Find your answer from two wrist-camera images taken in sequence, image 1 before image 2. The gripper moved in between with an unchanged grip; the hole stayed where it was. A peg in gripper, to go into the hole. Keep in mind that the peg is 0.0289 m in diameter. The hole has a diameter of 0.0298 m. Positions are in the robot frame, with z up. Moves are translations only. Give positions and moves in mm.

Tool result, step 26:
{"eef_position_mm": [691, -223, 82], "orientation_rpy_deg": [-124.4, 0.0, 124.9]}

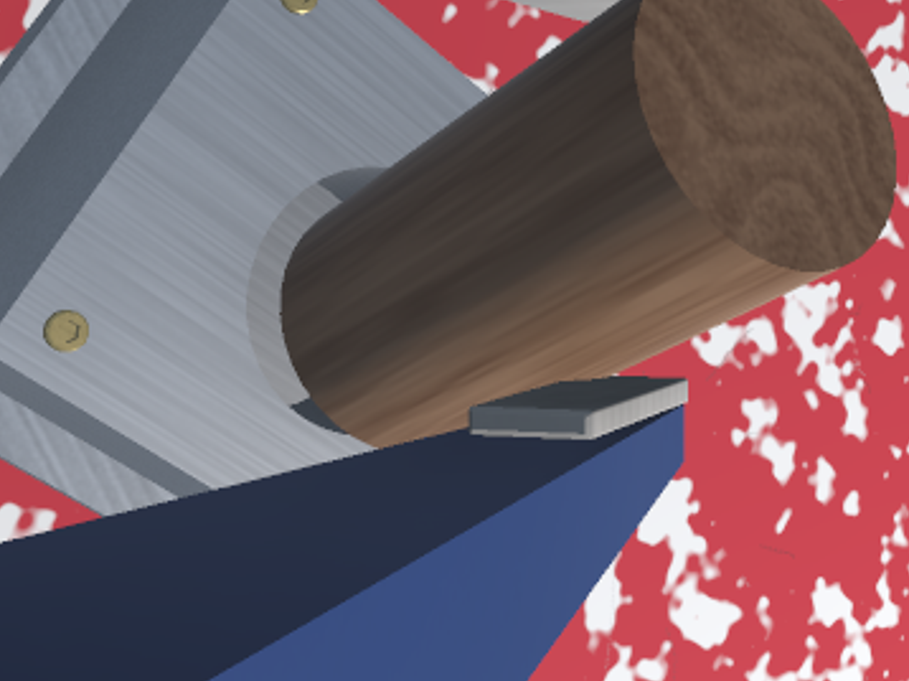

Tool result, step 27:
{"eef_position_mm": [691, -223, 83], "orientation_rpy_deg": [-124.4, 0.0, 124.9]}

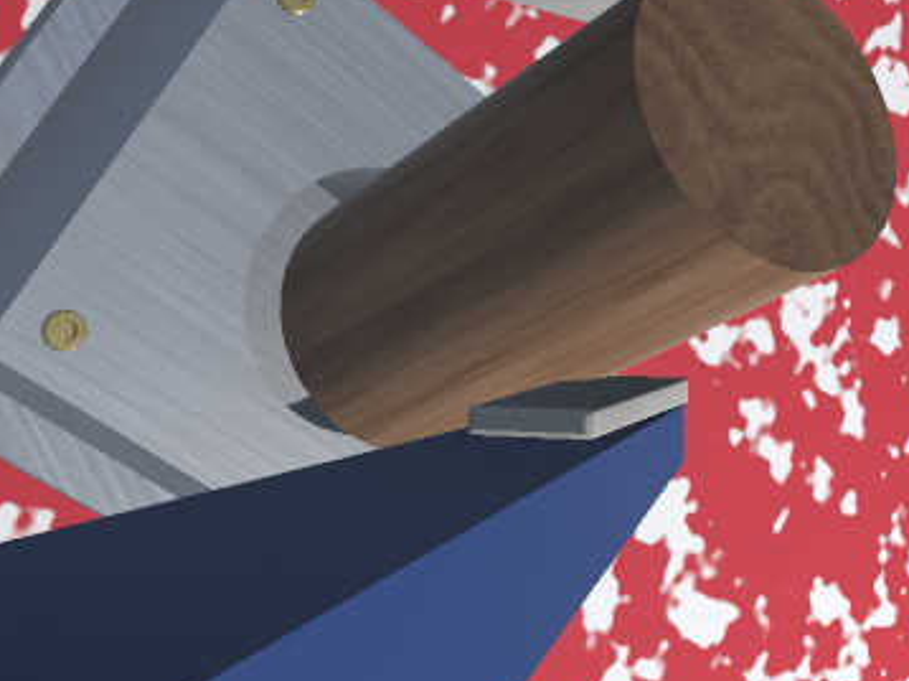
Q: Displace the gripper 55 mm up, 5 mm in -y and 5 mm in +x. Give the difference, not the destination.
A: [5, -5, 55]

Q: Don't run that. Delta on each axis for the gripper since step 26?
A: [0, 0, 1]
